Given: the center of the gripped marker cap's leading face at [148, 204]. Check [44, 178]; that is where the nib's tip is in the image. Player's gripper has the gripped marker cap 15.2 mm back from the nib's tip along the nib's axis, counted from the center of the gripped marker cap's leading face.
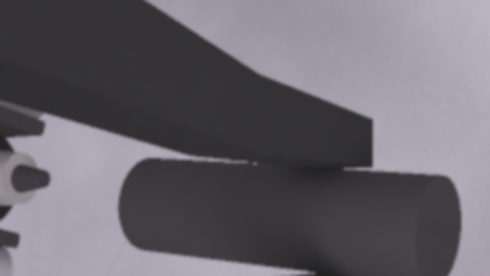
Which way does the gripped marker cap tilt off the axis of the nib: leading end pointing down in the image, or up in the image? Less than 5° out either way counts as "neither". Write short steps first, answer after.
Leading end at [148, 204]
30 mm back along its center line: [318, 220]
If it were straight, that would be at [323, 211]
The difference has a component of 9.1 px down in the image
At about 7.52 px/mm, that's 9.1 / 7.52 = 1.2 mm
Its tail end leans asin(1.2 / 30) = 2° that way, so its leading end points up in the image
Answer: neither
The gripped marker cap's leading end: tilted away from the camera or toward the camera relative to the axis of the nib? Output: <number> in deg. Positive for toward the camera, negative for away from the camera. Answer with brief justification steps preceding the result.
If it were straight, the gripped marker cap would be seen about 51° from end-on
It's seen about 49° from end-on
Its tail end leans 51 - 49 = 2° toward the camera, so its leading end points away from the camera
Answer: -2
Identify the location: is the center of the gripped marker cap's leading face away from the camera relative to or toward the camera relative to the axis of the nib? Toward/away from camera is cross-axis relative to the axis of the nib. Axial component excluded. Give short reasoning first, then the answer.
Leading end at [148, 204], nib at [44, 178]
Gap along the axis ≈ 15.2 mm
Pushed straight on, it lands at [75, 201]
Its miss has a component of 31.5 px away from the camera
Scale that way ≈ 4.42 px/mm
Offset = 31.5 / 4.42 = 7.1 mm
Answer: away
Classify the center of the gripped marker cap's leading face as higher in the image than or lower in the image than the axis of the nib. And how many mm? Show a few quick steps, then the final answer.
Leading end at [148, 204], nib at [44, 178]
Gap along the axis ≈ 15.2 mm
Pushed straight on, it lands at [75, 201]
Its miss has a component of 21.6 px down in the image
Scale that way ≈ 6.42 px/mm
Offset = 21.6 / 6.42 = 3.4 mm
Answer: 3.4 mm lower
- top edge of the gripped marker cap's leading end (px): [151, 157]
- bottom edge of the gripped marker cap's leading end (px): [145, 250]
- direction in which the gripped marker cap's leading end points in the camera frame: [-0.89, -0.08, 0.45]
